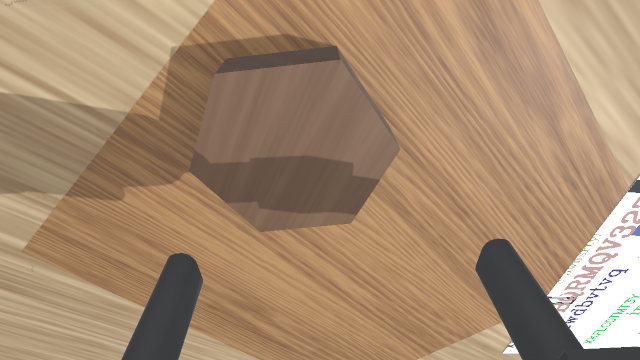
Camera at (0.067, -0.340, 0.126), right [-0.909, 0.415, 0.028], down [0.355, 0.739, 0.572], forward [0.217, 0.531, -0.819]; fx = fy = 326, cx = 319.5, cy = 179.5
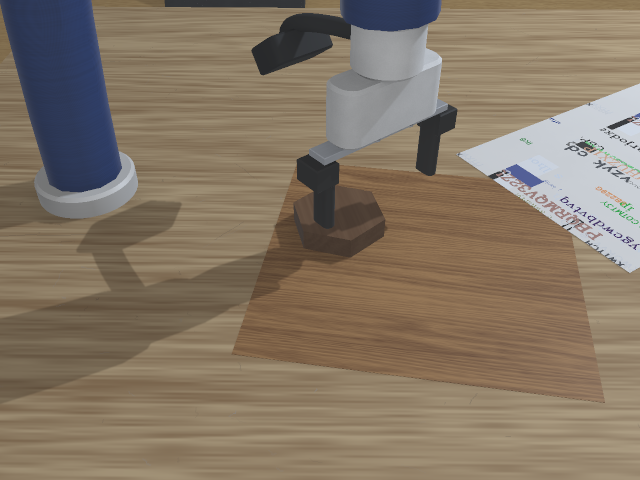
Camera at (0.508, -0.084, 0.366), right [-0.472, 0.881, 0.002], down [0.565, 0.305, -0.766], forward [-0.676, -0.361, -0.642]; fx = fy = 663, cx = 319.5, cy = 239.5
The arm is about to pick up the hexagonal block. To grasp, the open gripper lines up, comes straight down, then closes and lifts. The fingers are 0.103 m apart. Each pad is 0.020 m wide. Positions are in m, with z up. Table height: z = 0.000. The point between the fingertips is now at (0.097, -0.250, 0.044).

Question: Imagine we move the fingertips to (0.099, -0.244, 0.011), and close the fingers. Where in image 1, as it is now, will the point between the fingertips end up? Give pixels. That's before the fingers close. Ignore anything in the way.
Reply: (334, 214)

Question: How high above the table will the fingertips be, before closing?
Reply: 0.011 m

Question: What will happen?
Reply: It slips out as the fingers close.
